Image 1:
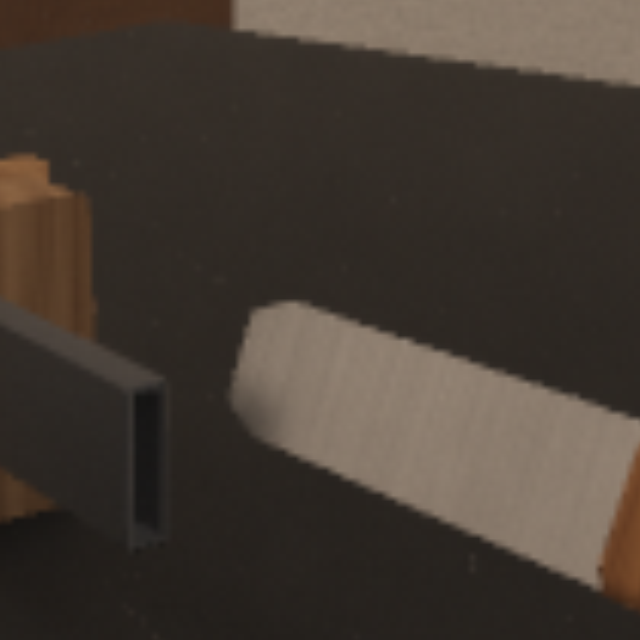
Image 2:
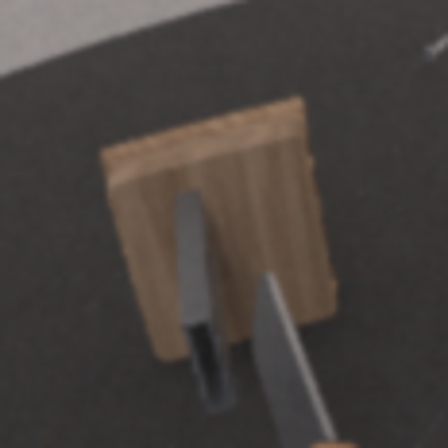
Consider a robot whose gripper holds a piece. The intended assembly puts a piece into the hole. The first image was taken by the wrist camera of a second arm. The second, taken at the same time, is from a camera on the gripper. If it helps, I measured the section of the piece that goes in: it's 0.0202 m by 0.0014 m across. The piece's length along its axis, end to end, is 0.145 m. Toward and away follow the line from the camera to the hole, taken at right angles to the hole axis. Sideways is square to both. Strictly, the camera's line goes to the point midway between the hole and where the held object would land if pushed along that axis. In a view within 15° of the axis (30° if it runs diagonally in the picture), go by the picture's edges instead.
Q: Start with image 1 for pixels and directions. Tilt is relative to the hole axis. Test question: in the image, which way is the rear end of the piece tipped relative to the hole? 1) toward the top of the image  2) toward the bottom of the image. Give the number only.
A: 1
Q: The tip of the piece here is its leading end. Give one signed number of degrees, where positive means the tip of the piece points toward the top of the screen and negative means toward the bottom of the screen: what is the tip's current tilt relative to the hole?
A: -2
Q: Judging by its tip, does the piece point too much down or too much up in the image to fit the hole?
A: down
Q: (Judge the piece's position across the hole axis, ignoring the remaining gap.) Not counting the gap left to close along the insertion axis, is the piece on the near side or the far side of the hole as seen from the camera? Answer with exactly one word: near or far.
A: far
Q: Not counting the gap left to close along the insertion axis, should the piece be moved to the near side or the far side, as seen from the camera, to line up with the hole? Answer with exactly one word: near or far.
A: near
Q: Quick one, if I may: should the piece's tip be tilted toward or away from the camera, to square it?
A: Away
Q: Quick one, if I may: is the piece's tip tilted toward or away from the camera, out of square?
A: Toward
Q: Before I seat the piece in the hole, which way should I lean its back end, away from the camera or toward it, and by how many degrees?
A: Toward the camera, by 3 degrees.
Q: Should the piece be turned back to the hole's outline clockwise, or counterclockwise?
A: counterclockwise
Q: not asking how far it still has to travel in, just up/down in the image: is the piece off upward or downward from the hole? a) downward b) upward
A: b
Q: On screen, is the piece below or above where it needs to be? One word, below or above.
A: above
